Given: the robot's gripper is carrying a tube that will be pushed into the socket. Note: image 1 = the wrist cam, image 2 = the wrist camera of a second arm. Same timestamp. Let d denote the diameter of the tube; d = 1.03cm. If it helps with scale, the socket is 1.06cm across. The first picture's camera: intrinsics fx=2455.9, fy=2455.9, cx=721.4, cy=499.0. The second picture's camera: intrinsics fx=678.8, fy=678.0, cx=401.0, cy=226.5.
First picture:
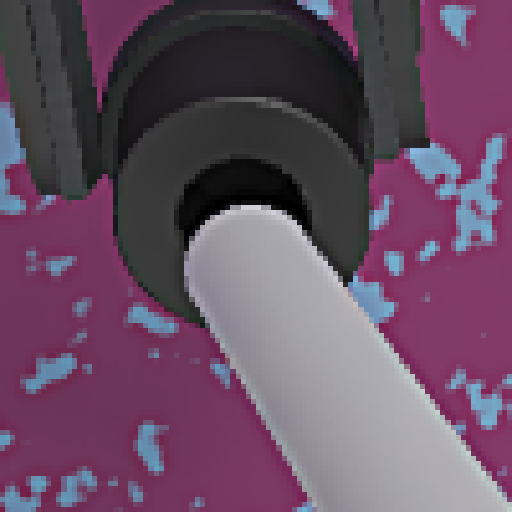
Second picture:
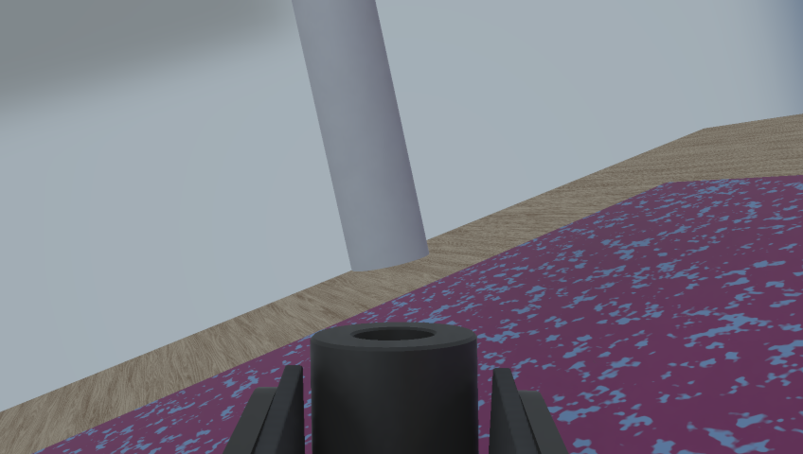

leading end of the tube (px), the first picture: (249, 267)
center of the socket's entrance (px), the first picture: (243, 219)
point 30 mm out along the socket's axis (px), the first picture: (250, 381)
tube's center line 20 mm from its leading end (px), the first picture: (304, 349)
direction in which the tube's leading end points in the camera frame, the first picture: [-0.37, -0.38, 0.85]
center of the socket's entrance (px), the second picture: (393, 333)
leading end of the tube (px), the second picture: (390, 261)
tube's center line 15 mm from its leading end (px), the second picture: (365, 147)
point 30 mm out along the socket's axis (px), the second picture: (390, 101)
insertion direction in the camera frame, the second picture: [0.02, 1.00, 0.00]
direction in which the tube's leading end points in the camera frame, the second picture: [0.21, 0.97, 0.08]
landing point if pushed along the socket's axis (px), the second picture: (391, 332)
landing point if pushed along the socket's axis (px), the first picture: (247, 221)
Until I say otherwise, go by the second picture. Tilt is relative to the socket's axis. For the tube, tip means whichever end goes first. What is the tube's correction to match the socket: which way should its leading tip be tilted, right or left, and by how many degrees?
Left, 11 degrees
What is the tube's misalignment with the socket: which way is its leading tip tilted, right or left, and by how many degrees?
Right, 11 degrees
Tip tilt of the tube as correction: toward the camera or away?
As correction, the tip should be tilted 4° toward the camera.
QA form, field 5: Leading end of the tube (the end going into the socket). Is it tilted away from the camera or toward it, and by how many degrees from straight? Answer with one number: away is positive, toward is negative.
4°
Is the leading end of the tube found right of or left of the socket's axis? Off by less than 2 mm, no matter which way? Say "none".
none
